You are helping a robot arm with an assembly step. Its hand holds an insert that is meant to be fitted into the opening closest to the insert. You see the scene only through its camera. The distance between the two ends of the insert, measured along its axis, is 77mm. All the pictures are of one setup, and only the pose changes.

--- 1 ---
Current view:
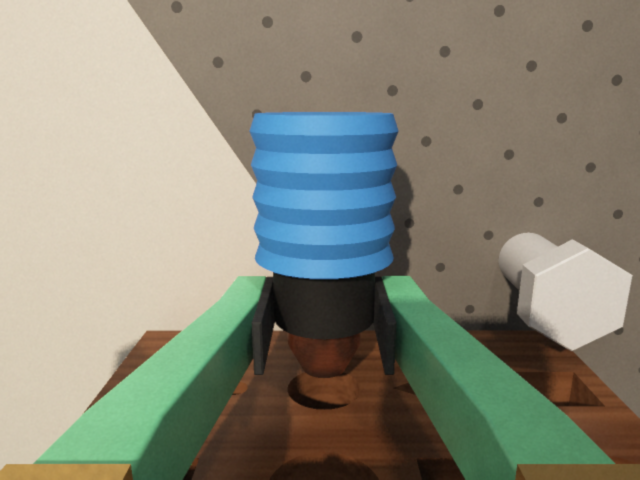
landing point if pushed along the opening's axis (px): x=324, y=388

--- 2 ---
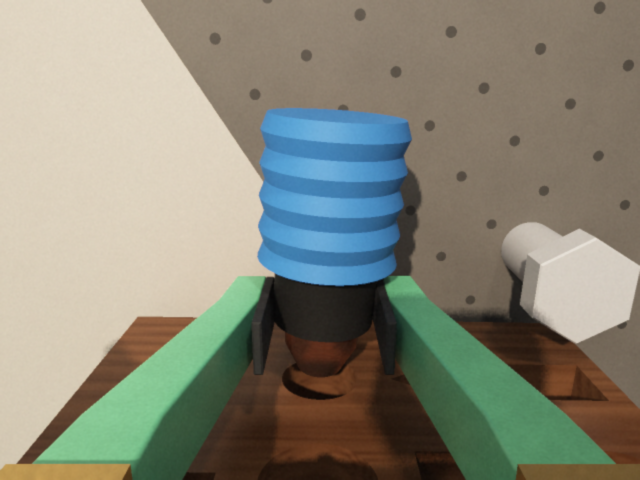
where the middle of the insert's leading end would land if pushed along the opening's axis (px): x=319, y=369

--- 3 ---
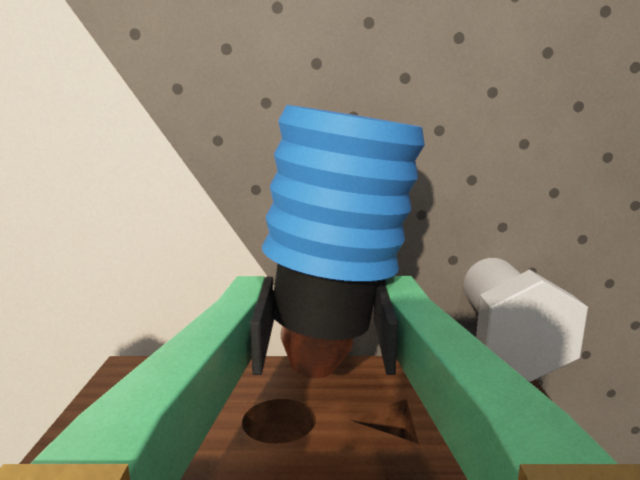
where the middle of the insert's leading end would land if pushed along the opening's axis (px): x=312, y=412

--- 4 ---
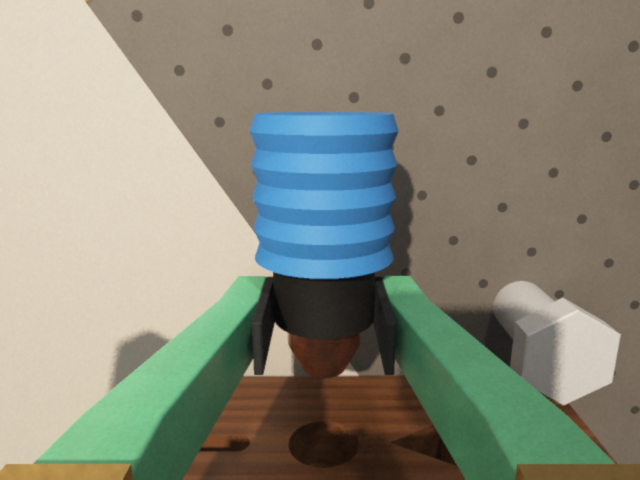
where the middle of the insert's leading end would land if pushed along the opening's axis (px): x=324, y=442

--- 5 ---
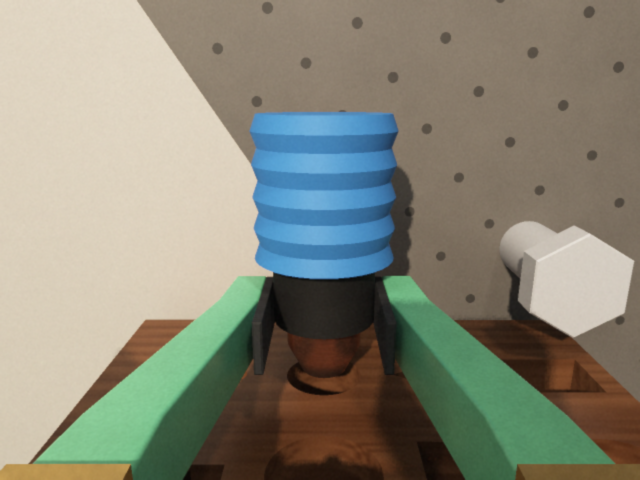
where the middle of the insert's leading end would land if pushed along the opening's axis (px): x=324, y=375
